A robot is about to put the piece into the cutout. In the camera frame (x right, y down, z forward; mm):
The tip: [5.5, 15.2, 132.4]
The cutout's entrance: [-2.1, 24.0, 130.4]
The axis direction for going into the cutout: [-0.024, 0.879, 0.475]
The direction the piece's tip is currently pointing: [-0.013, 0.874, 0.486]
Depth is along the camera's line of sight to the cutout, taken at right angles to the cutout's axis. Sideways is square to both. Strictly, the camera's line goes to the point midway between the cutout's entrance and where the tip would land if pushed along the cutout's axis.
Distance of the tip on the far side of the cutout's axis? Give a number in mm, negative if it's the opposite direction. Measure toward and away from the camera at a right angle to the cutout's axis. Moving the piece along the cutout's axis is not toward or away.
6.2
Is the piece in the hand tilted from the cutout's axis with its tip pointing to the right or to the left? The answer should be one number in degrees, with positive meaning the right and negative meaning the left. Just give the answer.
1
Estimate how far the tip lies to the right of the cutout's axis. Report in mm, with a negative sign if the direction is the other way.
7.2
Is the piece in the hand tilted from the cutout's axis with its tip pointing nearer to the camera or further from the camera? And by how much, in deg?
Further, 1°
